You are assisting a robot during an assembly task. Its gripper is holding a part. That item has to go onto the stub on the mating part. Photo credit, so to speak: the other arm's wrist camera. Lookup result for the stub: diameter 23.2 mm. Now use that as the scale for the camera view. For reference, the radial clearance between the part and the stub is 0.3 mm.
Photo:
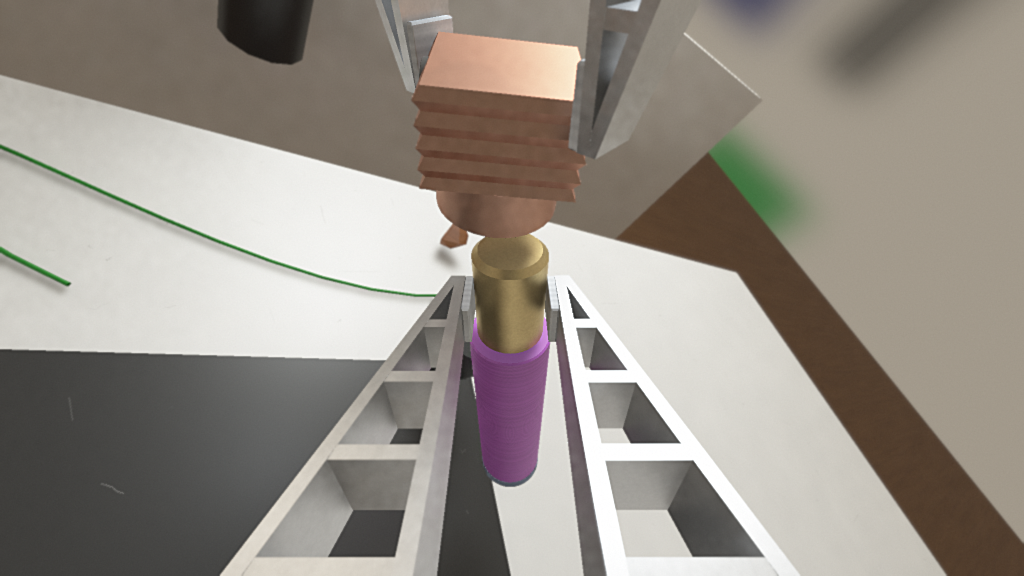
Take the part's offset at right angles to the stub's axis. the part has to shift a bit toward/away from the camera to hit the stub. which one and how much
toward, 10 mm
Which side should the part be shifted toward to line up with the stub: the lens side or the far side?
the lens side
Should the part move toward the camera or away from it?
toward
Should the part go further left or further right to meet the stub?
right
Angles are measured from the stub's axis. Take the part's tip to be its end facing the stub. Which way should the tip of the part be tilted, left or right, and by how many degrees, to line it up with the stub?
Right, 6 degrees
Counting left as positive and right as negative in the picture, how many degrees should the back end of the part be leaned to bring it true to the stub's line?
6°
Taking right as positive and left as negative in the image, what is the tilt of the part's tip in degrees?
-6°
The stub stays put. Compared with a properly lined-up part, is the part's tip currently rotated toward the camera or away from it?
The tip is rotated 6° away from the camera.
